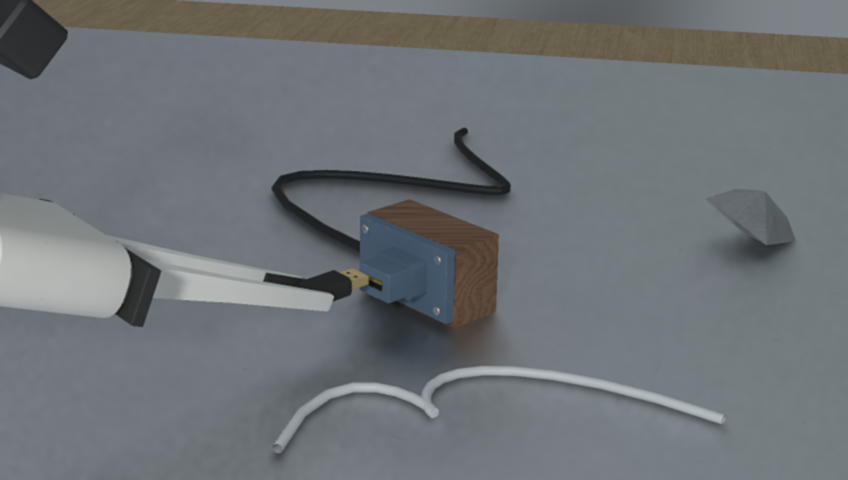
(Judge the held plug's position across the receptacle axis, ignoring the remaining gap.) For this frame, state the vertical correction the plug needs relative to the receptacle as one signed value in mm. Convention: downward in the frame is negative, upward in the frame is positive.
-5 mm
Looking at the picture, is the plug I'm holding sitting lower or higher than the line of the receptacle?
higher
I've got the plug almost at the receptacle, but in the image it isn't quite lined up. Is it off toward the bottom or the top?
top
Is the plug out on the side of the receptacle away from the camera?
No
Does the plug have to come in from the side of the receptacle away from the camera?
No
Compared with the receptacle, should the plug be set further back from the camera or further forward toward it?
Further back
